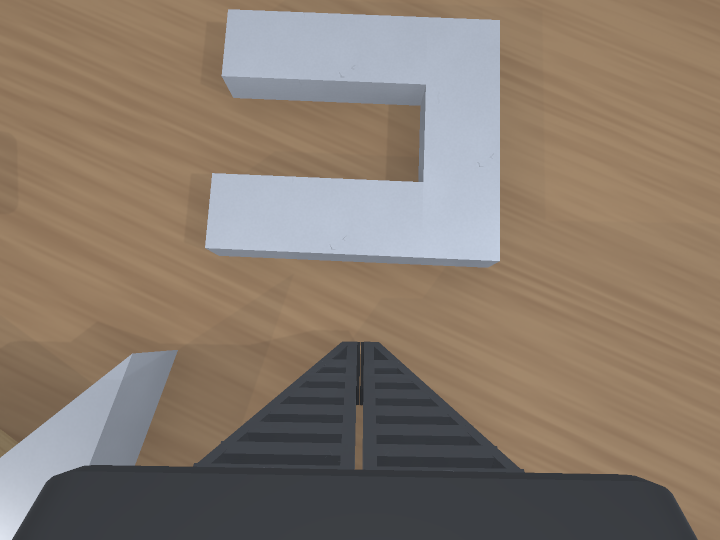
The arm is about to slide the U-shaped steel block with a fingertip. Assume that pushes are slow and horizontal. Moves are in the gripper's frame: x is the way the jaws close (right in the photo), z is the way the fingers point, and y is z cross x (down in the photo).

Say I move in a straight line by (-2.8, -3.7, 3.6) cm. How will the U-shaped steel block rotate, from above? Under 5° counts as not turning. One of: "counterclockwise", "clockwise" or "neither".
clockwise
